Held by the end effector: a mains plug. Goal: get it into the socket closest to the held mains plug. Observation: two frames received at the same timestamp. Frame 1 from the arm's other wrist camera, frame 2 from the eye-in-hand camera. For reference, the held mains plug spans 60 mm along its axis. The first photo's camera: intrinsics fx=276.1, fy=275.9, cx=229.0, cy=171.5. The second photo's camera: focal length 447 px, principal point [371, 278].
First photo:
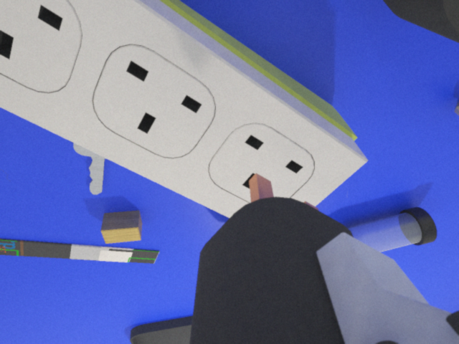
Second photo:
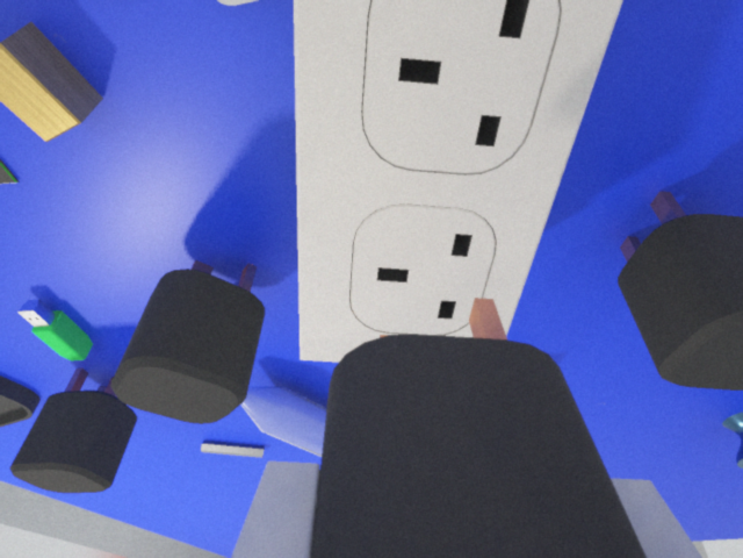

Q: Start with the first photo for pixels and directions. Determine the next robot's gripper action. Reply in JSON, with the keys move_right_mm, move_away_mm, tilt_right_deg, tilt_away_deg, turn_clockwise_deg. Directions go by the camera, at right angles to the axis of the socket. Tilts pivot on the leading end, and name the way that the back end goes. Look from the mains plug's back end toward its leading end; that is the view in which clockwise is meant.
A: {"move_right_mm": -0.1, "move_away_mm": -0.1, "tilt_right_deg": 0, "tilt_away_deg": 0, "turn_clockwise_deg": 0}
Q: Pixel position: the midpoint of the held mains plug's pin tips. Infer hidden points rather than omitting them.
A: [267, 210]
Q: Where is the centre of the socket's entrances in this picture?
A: [261, 170]
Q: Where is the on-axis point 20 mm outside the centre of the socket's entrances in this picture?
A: [265, 199]
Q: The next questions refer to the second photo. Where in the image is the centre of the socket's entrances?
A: [419, 277]
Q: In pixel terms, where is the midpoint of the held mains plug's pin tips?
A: [428, 342]
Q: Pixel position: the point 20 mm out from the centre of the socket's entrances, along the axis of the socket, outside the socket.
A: [426, 325]
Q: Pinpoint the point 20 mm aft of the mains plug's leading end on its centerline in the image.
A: [439, 414]
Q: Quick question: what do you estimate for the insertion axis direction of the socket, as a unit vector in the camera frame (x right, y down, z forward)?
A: [0.01, -0.58, 0.81]
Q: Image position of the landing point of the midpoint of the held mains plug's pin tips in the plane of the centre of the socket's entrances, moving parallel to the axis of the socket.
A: [419, 277]
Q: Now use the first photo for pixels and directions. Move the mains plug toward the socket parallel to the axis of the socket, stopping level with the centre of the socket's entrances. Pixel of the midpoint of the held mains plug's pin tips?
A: [261, 170]
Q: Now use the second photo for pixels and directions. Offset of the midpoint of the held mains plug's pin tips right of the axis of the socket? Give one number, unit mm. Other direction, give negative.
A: 0.0
